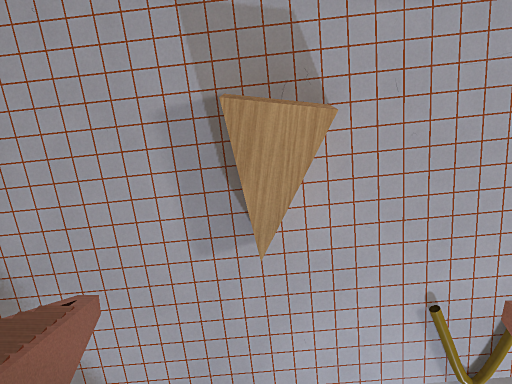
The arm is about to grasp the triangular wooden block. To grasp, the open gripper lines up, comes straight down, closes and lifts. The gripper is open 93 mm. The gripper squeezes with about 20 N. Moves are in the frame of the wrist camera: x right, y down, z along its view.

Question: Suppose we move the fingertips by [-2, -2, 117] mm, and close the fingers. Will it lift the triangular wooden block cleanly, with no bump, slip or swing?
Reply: Yes.

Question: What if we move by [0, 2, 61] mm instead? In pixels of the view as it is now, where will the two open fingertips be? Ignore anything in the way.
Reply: [161, 266] and [405, 269]

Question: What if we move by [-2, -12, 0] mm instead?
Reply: [90, 252] and [493, 257]

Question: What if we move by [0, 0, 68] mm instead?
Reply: [165, 256] and [398, 259]

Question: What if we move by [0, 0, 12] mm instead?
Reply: [117, 291] and [474, 296]
